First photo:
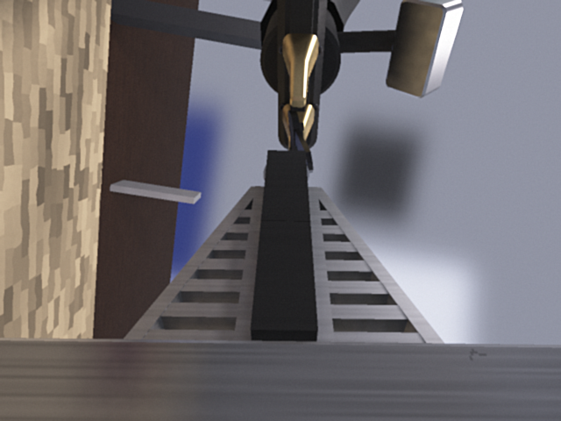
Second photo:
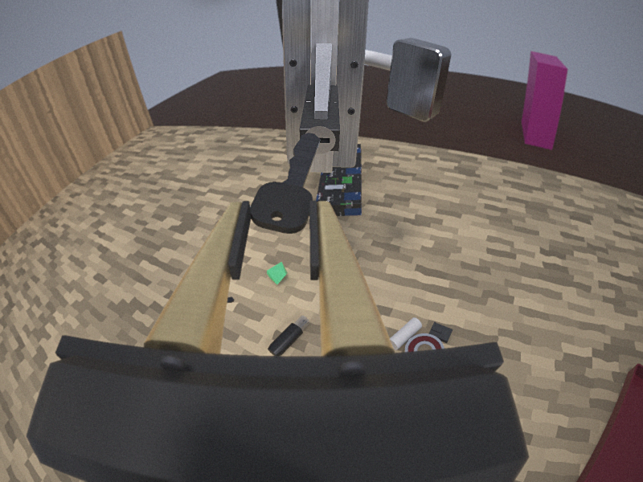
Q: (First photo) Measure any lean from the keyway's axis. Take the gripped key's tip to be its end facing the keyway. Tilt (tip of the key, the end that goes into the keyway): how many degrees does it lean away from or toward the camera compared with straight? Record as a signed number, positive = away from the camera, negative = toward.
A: -10°

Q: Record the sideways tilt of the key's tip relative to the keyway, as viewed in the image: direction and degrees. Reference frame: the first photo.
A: Right, 7°

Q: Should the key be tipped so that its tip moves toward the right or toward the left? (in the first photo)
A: Its tip should move toward the left.

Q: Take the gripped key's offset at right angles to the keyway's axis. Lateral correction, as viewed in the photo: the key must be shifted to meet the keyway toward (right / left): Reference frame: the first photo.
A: Left

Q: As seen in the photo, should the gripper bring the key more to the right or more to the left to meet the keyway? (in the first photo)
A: It should bring it more to the left.

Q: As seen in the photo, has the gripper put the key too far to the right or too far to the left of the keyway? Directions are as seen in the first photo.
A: It has put it too far to the right.

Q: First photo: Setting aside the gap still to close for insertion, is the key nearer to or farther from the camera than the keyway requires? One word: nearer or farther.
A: farther

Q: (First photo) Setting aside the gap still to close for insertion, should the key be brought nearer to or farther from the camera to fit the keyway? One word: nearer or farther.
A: nearer
